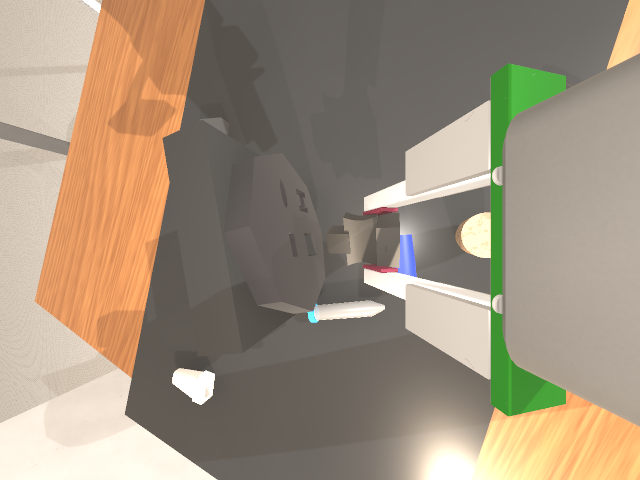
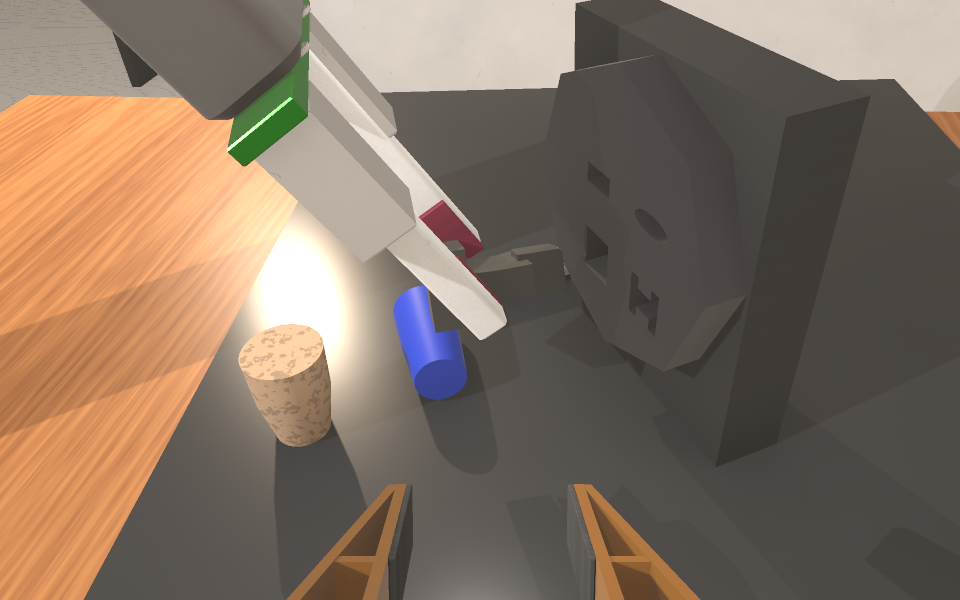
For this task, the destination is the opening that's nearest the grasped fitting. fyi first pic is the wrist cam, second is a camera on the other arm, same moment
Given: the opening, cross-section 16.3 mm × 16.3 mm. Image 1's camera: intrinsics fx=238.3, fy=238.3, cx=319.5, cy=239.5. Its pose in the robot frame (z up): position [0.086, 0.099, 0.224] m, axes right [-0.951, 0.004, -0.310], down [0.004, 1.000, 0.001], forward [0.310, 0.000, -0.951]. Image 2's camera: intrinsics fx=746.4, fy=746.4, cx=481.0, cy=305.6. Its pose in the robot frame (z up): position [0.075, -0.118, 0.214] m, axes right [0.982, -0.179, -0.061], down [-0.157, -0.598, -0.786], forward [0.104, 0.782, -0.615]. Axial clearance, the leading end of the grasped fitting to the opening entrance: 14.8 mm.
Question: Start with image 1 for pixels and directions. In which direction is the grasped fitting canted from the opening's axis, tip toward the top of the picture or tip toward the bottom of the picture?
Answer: up
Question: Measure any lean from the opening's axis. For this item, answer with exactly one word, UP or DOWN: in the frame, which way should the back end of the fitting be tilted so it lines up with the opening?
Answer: UP
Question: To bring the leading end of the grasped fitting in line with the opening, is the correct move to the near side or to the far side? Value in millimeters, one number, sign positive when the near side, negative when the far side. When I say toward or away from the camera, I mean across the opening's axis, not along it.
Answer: 0
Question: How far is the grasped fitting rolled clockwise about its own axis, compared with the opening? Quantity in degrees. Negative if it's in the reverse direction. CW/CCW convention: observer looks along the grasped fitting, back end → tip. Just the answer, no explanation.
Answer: -25
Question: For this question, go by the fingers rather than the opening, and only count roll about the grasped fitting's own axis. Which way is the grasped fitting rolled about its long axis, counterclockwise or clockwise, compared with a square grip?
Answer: counterclockwise
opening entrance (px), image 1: (310, 243)
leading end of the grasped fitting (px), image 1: (329, 239)
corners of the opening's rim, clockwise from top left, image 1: (304, 233), (312, 233), (316, 253), (308, 255)
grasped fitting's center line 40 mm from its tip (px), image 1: (385, 239)
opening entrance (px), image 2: (595, 254)
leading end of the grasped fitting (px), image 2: (559, 265)
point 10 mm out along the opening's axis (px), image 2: (571, 261)
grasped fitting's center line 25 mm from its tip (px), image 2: (492, 276)
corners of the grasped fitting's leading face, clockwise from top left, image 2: (553, 245), (562, 249), (566, 287), (557, 280)
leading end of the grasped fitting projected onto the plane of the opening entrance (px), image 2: (595, 255)
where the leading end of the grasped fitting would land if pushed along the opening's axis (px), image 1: (310, 243)
